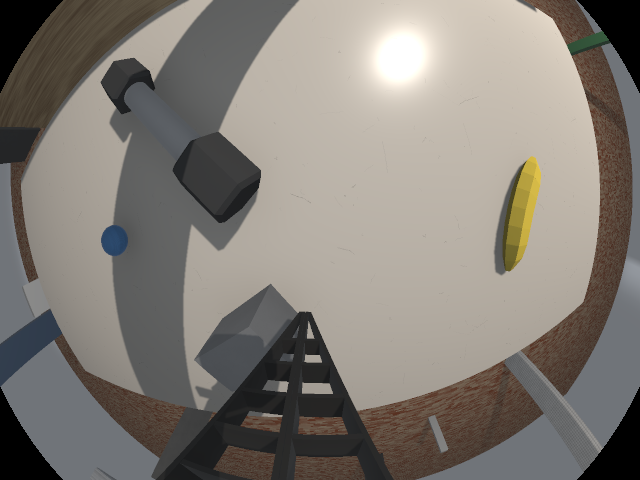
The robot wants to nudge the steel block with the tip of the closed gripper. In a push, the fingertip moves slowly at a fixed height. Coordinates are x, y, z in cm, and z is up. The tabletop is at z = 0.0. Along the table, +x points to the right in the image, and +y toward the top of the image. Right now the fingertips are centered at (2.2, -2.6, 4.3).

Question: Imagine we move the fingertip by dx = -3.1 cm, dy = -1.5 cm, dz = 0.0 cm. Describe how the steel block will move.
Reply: It slides, and turns counterclockwise by about 10° (seen from above).

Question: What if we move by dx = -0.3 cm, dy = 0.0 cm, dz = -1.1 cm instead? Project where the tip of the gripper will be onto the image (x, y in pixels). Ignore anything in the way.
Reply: (301, 306)

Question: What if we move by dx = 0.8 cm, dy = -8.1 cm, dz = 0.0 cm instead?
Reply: (318, 394)

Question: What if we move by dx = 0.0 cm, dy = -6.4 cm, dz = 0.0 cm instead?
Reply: (308, 382)

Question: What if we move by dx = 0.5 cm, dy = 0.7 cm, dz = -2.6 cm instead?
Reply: (315, 286)
